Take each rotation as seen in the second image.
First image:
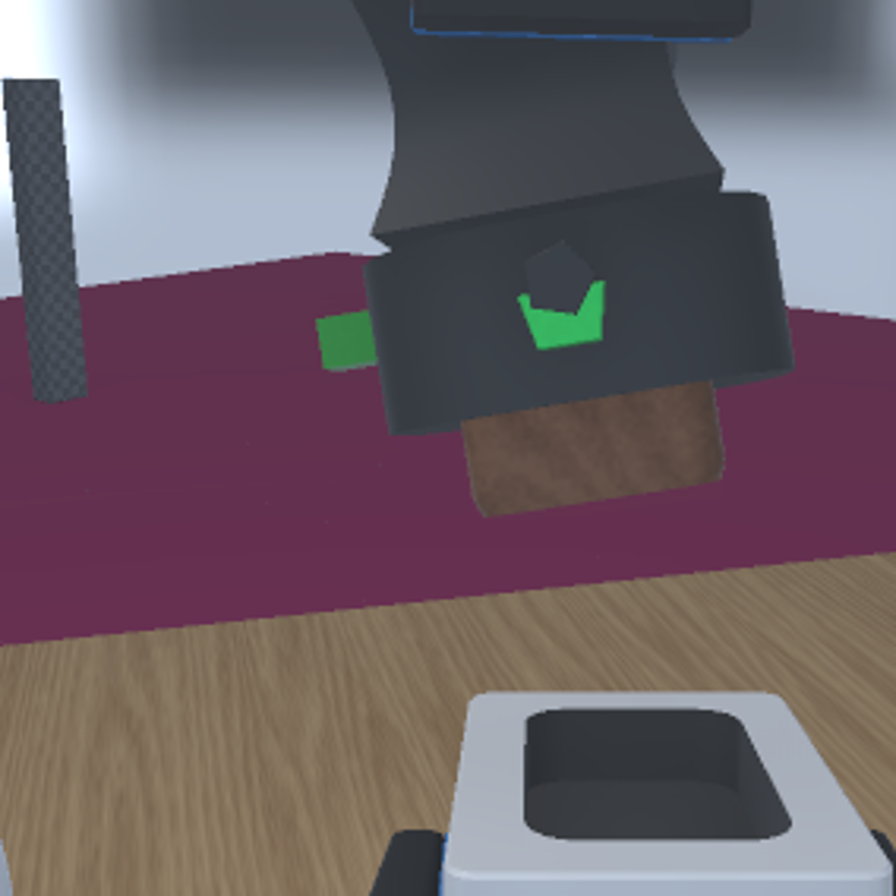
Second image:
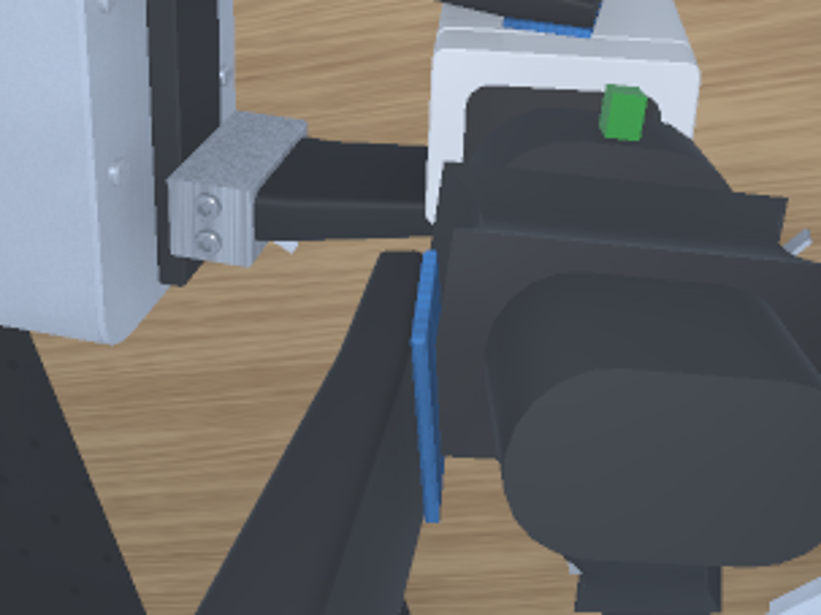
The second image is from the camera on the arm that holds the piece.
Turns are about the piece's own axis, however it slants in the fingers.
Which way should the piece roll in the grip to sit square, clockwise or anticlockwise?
Anticlockwise
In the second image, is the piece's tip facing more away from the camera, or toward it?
Away
